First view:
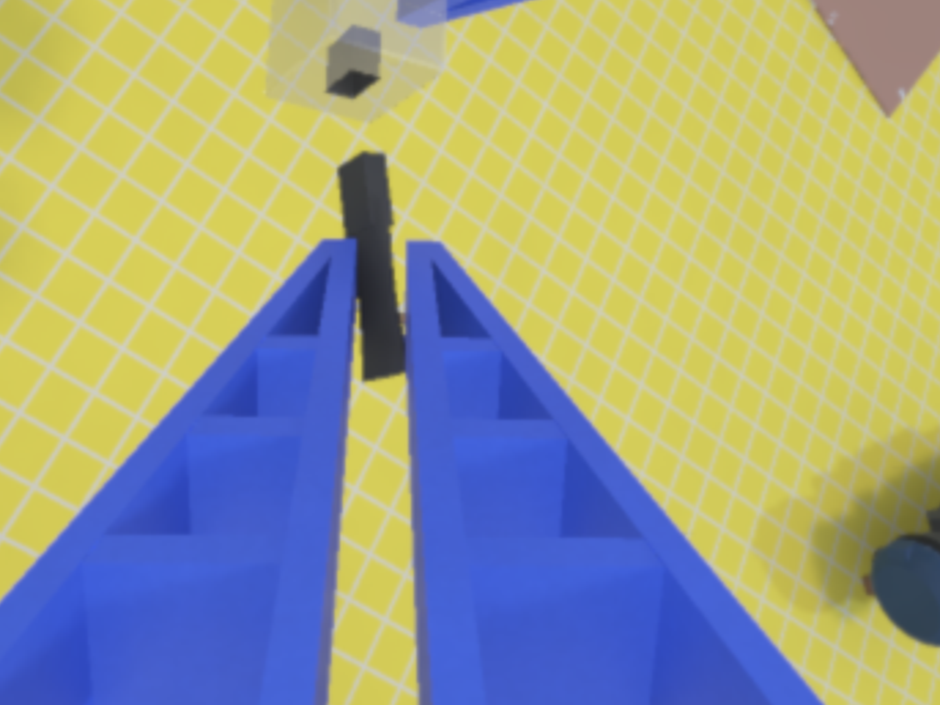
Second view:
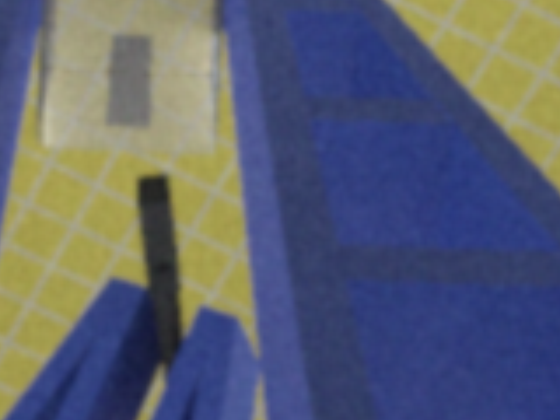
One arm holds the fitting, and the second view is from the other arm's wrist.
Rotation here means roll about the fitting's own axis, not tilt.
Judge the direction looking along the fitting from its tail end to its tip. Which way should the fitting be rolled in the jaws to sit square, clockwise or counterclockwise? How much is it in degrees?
31° counterclockwise
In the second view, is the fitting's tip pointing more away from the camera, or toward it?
toward
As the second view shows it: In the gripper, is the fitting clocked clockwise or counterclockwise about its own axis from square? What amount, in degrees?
31° counterclockwise
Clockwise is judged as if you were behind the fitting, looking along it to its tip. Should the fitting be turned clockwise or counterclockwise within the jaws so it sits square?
counterclockwise
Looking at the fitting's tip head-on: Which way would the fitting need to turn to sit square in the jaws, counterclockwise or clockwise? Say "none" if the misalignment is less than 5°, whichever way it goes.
clockwise
